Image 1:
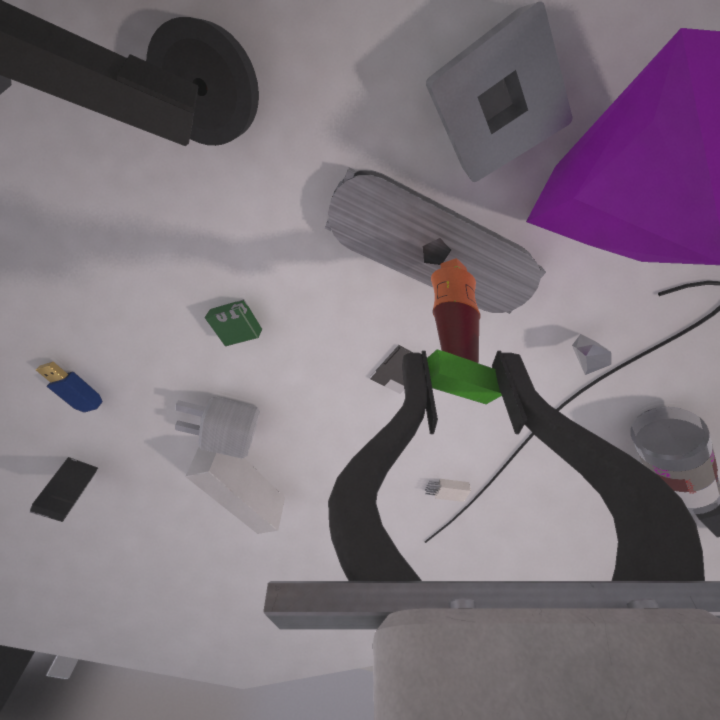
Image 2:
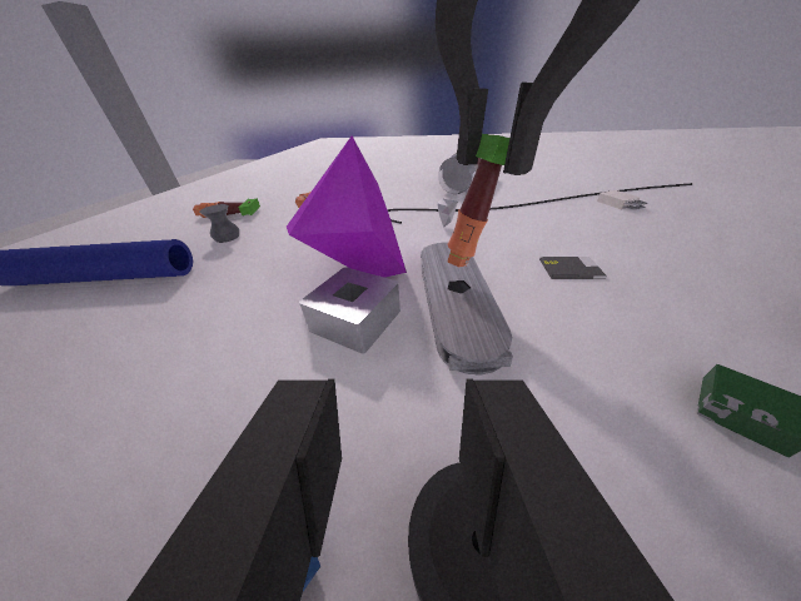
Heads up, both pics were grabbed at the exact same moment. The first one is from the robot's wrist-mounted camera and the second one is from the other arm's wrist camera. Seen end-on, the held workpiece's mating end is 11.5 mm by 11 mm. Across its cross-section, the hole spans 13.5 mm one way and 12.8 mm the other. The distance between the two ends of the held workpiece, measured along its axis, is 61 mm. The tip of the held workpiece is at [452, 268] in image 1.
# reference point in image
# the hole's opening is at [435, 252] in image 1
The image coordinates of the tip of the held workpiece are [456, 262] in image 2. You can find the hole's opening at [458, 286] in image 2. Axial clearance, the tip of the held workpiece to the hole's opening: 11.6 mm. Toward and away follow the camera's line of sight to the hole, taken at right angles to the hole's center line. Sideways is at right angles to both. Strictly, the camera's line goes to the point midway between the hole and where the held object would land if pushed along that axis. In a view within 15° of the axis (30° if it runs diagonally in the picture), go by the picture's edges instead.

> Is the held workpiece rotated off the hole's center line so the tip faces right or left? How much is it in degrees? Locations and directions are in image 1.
right, 8 degrees
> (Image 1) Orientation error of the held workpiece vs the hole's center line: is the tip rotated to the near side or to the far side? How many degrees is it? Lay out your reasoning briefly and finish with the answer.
If it were straight, the held workpiece would be seen about 28° from end-on
It's seen about 43° from end-on
Its tail end leans 43 - 28 = 15° to the far side, so its tip points to the near side
Final answer: near side, 15 degrees
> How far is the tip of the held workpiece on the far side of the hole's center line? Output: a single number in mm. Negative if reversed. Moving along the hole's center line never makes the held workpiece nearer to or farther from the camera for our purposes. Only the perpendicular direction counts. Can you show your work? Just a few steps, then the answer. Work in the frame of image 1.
Image 1: tip at [452, 268], hole at [435, 252]
Image 2: tip at [456, 262], hole at [458, 286]
Let g be the gap along the axis, d the offset away from image 1's camera, and s the offset to the right in image 1
s ≈ 4.7 mm
In image 1 it looks 8.6 mm out along the axis: 0.43 g + 0.9 d - 0.03 s = 8.6
In image 2 it looks 12.9 mm out along the axis: 0.82 g + 0.51 d + 0.26 s = 12.9
Solving: g = 11.7 mm, d = 4.1 mm
Final answer: 4.1
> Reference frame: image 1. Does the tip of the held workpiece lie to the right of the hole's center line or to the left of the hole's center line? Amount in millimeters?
right, 4.7 mm
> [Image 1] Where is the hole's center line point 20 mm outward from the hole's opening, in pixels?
[441, 272]
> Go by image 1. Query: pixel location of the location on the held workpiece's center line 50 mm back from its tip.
[461, 363]
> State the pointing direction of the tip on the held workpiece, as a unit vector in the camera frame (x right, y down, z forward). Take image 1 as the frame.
[0.07, -0.83, 0.55]
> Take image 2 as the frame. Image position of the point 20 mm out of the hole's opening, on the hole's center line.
[461, 254]
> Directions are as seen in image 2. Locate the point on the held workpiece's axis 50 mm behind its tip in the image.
[490, 164]
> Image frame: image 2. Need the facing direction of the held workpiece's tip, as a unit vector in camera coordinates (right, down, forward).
[-0.21, 0.83, 0.52]
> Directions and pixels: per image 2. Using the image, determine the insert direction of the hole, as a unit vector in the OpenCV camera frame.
[0.06, 0.79, 0.61]
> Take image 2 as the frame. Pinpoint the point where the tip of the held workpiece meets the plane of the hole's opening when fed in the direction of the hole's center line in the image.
[455, 280]
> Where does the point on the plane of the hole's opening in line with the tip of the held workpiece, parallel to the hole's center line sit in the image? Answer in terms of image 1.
[448, 256]
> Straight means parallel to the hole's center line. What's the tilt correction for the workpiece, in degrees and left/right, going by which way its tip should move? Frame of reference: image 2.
14° right
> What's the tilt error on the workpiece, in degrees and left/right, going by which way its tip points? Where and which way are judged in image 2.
14° left
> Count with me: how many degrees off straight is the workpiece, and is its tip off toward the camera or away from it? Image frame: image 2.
9 degrees, toward the camera.
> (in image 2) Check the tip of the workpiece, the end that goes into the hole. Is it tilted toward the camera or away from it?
Toward the camera
